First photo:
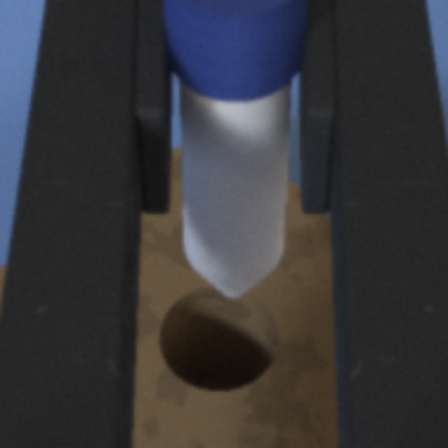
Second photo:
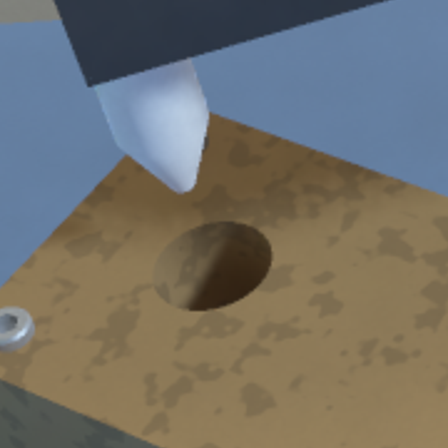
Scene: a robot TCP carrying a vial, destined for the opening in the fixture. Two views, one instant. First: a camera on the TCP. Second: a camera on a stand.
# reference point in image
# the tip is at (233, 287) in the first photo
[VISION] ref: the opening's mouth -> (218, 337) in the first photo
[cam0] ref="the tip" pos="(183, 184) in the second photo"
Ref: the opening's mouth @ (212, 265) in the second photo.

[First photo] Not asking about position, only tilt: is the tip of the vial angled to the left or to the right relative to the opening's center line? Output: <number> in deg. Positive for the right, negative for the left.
1
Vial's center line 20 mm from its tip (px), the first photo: (234, 182)
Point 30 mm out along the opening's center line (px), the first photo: (221, 188)
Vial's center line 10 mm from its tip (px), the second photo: (158, 116)
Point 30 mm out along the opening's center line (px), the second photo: (137, 61)
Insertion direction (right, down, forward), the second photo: [0.15, 0.67, 0.72]
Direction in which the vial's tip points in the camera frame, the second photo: [0.14, 0.67, 0.73]
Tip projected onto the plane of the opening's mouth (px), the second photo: (209, 256)
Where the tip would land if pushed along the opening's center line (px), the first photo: (232, 338)
